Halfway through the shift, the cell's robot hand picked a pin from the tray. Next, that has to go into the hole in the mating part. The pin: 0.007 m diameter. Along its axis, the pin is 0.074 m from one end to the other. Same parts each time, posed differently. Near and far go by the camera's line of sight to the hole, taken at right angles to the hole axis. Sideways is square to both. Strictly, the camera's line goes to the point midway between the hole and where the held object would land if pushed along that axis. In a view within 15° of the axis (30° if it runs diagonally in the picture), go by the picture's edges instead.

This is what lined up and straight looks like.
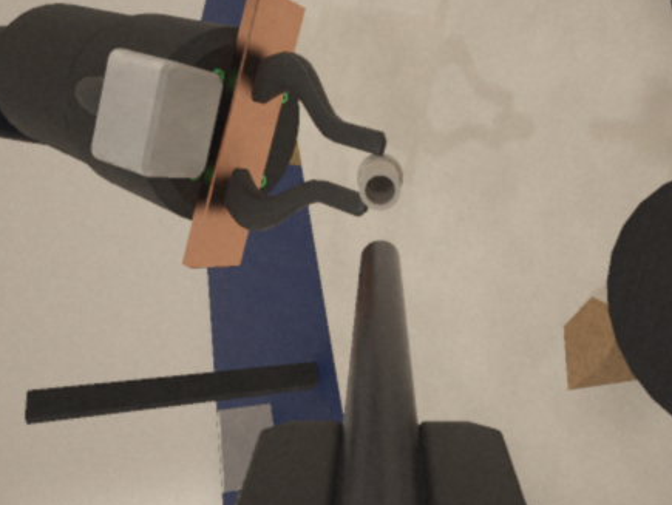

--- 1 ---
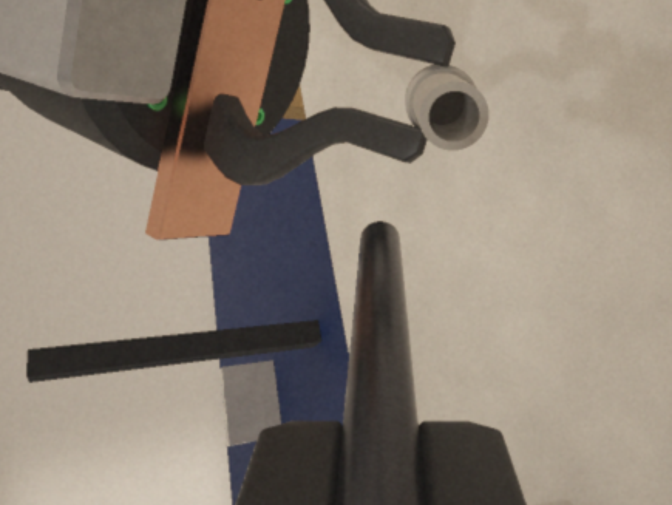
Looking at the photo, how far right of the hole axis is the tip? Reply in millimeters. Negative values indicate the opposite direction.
-17.3
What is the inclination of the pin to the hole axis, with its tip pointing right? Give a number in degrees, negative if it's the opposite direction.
0.0
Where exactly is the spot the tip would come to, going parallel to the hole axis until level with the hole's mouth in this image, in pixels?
(380,233)
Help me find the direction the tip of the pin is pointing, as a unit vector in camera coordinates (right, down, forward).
[0.01, -0.29, 0.96]

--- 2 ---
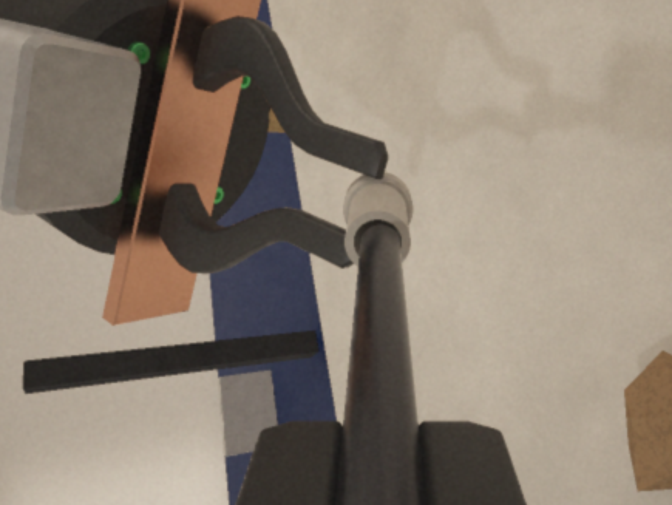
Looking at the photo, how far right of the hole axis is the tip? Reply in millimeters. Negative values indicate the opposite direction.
+0.4
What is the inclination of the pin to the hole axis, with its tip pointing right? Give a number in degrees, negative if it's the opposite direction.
0.0
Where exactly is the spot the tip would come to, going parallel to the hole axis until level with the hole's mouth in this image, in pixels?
(380,241)
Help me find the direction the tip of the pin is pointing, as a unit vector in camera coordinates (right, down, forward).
[0.01, -0.27, 0.96]

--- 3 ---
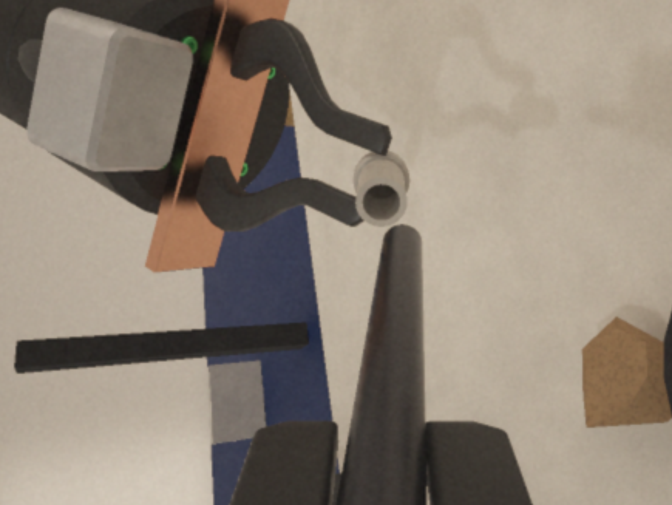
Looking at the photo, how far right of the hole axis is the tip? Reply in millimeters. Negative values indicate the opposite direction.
+3.7
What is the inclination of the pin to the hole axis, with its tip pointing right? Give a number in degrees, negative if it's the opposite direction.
+3.6
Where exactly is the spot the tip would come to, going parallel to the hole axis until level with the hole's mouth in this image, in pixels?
(397,195)
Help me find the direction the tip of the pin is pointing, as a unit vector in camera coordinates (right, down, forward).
[0.08, -0.28, 0.96]

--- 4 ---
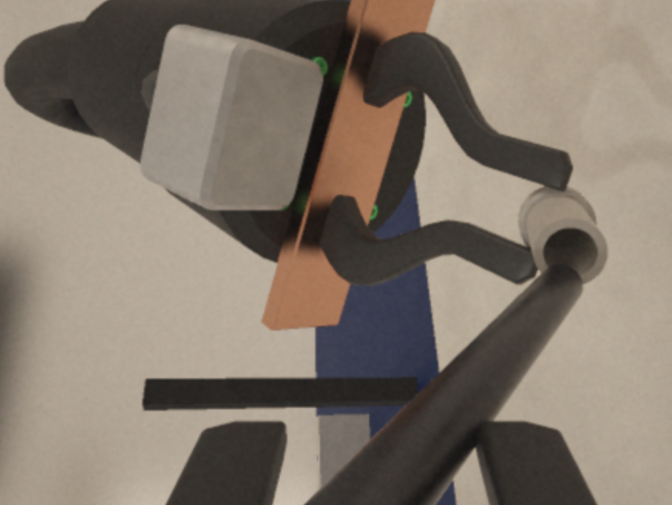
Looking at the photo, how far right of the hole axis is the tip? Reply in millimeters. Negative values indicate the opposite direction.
-3.2
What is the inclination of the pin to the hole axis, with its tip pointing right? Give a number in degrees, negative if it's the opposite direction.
+16.9
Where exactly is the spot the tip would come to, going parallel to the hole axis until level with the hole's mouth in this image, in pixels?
(560,281)
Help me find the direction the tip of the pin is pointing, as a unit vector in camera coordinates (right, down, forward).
[0.51, -0.14, 0.85]

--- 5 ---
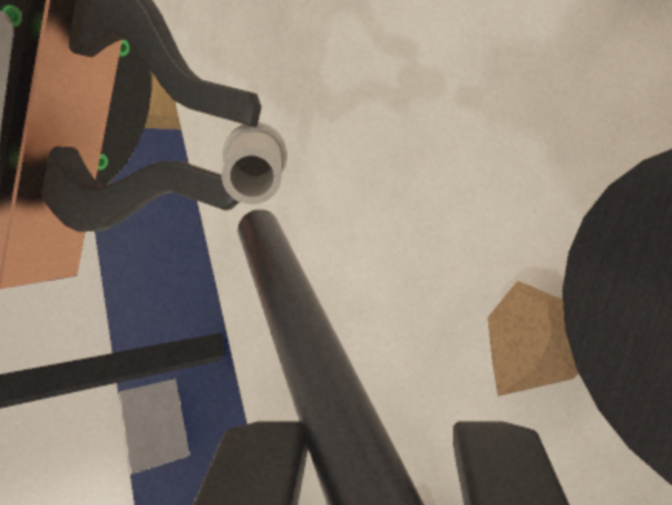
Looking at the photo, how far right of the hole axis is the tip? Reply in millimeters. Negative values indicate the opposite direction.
+2.2
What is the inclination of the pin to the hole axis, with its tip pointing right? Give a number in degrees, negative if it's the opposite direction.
-10.8
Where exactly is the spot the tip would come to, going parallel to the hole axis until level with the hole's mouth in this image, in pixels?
(261,194)
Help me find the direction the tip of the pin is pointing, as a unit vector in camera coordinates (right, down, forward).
[-0.34, -0.34, 0.88]

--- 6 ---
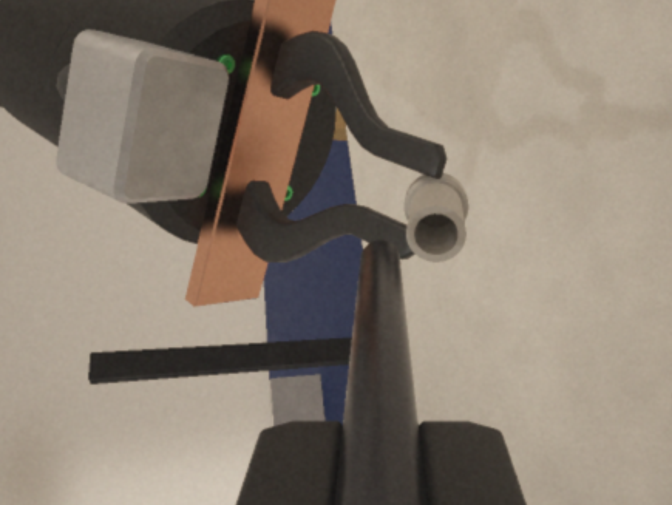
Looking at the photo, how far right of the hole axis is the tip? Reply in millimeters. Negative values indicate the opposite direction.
-9.6
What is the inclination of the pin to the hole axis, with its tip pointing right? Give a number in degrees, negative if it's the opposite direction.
-5.2
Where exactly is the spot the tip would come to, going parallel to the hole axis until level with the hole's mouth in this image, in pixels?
(386,235)
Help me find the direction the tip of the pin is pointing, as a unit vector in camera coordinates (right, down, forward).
[0.01, -0.22, 0.98]

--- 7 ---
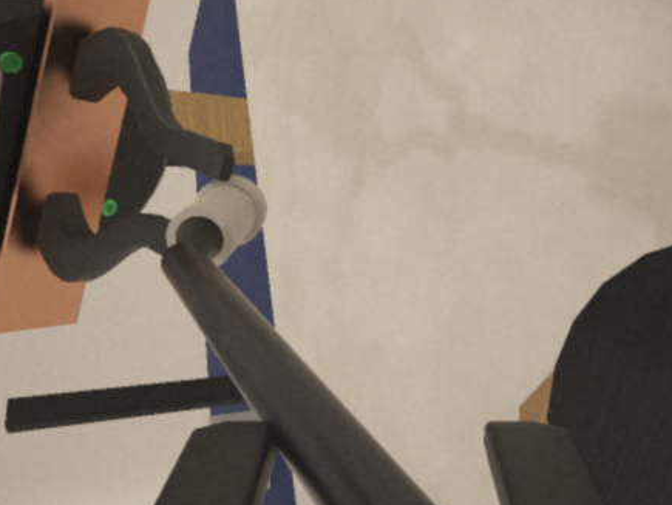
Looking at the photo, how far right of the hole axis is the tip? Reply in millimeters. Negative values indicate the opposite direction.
-0.3
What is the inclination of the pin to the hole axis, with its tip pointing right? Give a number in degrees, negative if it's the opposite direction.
-32.4
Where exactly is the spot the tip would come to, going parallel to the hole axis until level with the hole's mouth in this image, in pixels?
(198,246)
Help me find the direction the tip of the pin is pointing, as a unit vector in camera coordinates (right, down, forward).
[-0.53, -0.22, 0.82]
